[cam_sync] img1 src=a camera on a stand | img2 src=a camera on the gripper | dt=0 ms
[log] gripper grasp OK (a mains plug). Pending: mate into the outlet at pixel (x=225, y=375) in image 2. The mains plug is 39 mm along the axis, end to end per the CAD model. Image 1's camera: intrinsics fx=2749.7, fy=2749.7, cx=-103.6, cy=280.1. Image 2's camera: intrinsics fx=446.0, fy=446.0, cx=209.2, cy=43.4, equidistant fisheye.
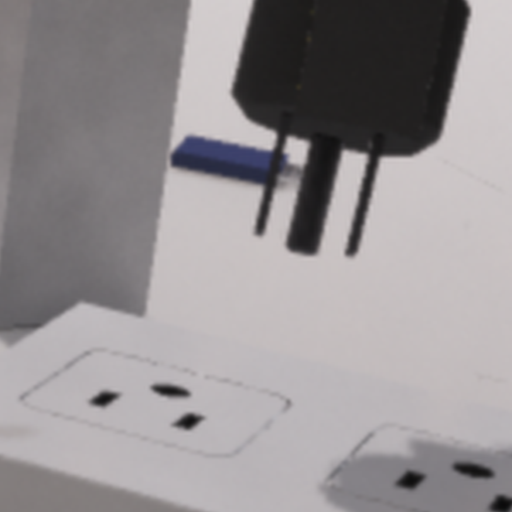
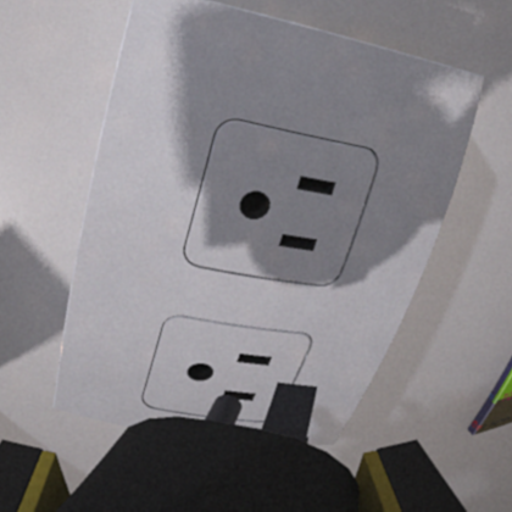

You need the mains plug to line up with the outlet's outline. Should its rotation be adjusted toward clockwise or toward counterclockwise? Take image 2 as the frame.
It should be adjusted toward clockwise.
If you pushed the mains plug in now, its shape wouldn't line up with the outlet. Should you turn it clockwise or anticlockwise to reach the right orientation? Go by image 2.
Turn it clockwise.
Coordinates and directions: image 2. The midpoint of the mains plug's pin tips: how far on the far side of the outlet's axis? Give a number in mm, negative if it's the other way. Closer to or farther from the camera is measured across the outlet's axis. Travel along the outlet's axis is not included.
-15.4
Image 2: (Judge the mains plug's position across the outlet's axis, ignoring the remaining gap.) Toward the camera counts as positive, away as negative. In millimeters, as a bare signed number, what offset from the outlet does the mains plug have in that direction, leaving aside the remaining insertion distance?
15.4
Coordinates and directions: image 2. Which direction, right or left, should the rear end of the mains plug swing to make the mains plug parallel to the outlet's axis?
Right
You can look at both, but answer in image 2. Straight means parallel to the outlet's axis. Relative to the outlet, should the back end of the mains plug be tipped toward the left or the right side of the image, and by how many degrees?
Toward the right side, 20 degrees
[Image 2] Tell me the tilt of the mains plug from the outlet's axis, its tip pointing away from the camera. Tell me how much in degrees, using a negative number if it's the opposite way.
+6
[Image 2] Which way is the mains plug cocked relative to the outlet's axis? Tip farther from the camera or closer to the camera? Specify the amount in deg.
Farther, 6 degrees
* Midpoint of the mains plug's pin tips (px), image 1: [302, 249]
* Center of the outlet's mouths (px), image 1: [157, 401]
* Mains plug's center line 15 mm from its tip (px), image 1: [327, 143]
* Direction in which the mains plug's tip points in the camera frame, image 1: [-0.24, 0.97, -0.07]
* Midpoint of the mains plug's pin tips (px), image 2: [263, 408]
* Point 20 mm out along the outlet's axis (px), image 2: [232, 437]
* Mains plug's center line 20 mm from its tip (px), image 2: [228, 494]
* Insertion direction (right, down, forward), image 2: [-0.04, -0.01, 1.00]
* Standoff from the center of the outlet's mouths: 26.8 mm
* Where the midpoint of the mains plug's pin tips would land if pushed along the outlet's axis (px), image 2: [245, 323]
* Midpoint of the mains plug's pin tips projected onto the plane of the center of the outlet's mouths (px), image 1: [269, 430]
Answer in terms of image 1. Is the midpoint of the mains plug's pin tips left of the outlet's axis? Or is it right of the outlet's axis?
Right
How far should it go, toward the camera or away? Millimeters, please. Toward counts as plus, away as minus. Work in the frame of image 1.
-4.3 mm
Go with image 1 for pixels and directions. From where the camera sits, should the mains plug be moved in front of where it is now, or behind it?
behind
